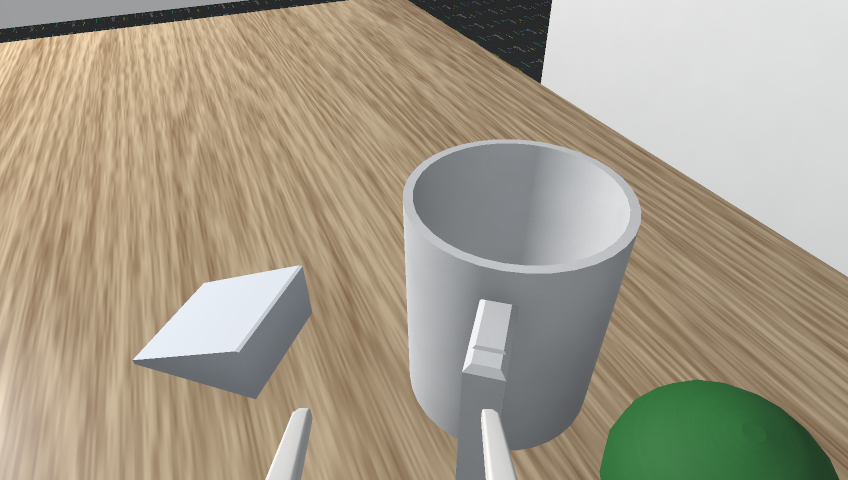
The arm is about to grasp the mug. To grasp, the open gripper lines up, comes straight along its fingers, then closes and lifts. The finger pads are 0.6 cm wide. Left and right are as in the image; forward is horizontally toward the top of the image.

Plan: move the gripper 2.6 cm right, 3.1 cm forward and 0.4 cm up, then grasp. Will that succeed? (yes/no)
yes

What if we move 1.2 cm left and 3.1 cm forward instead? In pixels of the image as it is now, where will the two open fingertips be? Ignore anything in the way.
[289, 325] and [433, 326]

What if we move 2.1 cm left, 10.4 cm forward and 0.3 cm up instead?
[303, 188] and [411, 188]

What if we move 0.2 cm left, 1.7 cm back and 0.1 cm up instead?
[289, 476] and [478, 478]
